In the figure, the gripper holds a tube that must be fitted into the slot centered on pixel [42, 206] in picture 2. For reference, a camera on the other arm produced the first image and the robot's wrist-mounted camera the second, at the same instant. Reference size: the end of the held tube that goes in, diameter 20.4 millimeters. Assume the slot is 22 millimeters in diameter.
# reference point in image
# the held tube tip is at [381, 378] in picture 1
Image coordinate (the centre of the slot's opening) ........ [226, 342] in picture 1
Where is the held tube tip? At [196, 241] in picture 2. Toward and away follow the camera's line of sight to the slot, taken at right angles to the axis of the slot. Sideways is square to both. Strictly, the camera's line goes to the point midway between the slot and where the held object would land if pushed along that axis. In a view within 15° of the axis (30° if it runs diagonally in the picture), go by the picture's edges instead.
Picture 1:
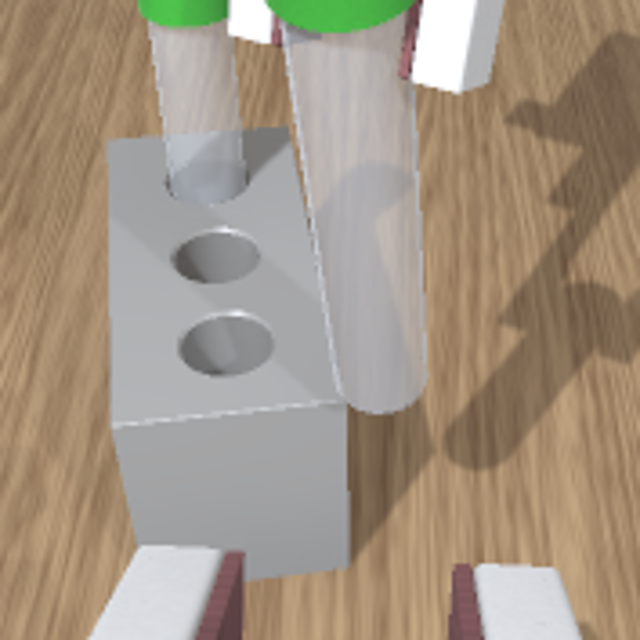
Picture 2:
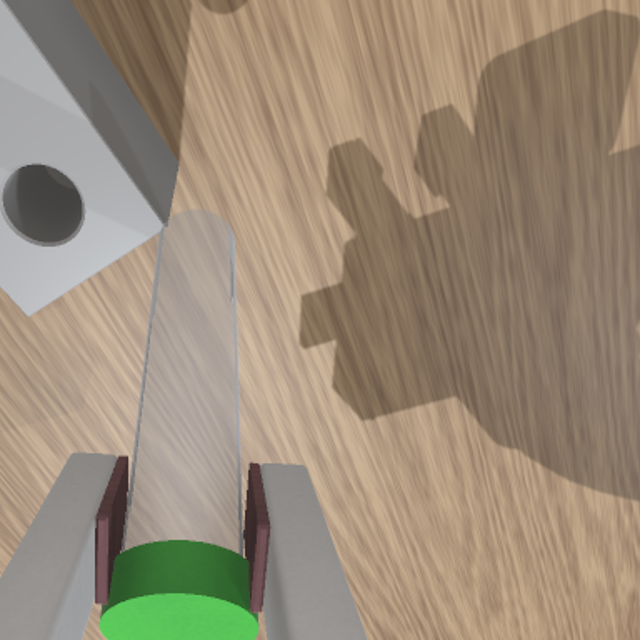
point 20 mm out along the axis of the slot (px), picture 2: [23, 234]
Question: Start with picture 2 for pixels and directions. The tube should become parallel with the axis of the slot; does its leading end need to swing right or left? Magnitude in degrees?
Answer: right, 4°
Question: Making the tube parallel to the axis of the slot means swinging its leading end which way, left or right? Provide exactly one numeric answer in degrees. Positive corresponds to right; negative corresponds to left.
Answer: 4
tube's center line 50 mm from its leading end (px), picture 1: [365, 213]
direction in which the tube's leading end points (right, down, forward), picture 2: [0.01, -0.73, 0.68]
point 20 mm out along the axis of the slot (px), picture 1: [219, 275]
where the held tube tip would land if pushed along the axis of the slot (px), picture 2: [197, 227]
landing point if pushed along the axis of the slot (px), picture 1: [381, 410]
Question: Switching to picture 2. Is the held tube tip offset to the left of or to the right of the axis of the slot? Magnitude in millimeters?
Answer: right, 41.6 mm
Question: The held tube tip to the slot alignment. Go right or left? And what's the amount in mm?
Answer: left, 41.6 mm
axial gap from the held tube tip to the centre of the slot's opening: 9.6 mm
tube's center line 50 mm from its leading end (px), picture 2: [190, 372]
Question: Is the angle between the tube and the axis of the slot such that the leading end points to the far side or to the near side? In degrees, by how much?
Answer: near side, 10°
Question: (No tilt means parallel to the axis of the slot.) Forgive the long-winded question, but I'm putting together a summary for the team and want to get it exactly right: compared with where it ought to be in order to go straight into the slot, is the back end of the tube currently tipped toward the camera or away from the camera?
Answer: Away
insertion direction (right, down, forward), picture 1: [-0.02, 0.69, 0.72]
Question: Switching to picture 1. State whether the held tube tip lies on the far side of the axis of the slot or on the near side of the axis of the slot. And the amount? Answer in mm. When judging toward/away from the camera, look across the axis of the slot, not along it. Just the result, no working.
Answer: near side, 25.6 mm
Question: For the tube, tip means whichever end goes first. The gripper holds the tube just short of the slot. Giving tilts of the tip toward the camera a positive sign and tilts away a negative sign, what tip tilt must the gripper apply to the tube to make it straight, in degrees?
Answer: +9°
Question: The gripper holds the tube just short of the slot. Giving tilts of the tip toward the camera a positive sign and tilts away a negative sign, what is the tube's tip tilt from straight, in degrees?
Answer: -9°
